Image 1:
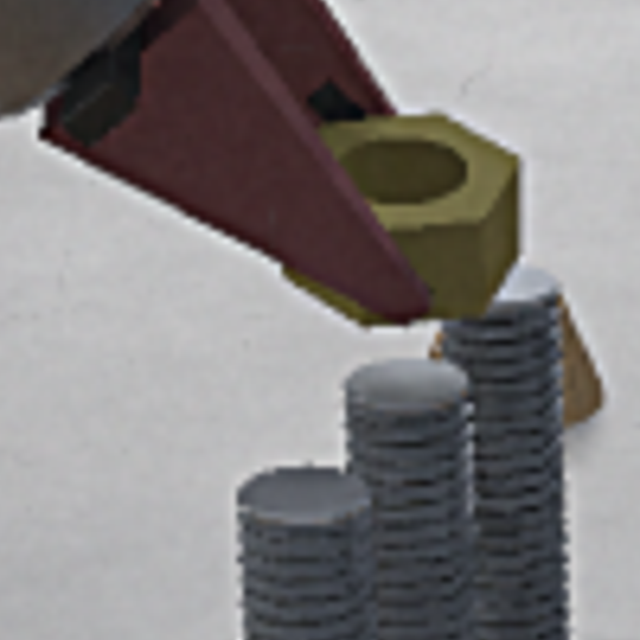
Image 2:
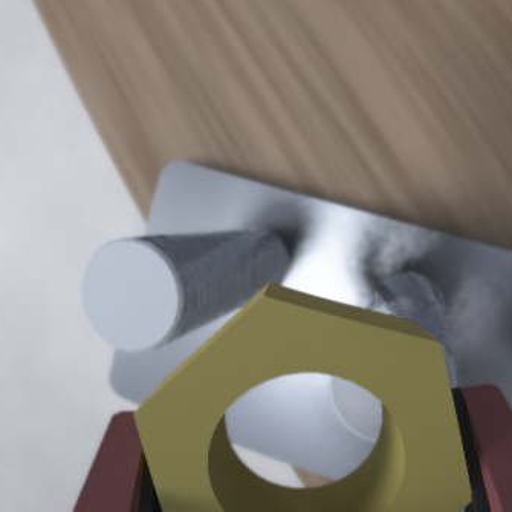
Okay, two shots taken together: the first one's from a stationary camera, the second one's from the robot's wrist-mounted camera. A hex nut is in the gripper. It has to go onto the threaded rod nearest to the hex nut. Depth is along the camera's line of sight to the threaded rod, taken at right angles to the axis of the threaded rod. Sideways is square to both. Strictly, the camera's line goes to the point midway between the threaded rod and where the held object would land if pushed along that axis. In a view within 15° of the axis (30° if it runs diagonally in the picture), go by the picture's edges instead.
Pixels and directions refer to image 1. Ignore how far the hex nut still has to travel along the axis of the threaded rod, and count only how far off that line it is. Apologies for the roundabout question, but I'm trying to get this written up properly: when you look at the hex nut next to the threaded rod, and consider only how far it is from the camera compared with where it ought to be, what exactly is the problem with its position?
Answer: It's too far from the camera

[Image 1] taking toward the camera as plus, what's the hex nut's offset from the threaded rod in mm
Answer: -10.4 mm

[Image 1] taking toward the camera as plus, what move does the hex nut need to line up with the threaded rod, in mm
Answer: +10.4 mm

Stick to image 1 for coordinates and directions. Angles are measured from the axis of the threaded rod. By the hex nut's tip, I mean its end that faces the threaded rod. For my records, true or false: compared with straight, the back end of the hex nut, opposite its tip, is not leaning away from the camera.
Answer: True

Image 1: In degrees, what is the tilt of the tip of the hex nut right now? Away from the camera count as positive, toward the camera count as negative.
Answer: +12°
